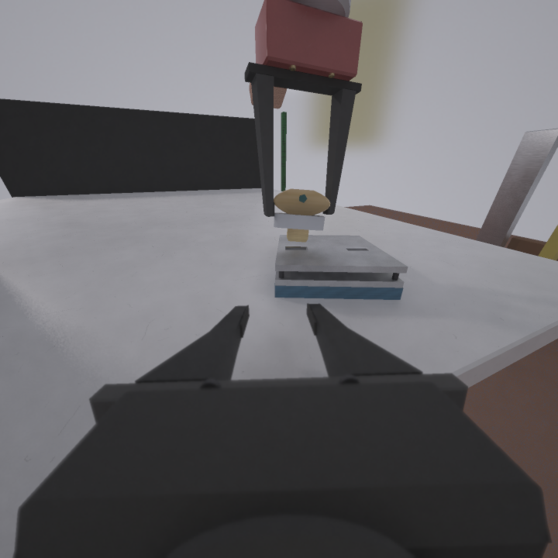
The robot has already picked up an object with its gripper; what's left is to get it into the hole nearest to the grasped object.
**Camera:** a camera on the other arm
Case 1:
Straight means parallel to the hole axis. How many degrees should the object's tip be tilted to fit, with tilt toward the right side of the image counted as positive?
3°
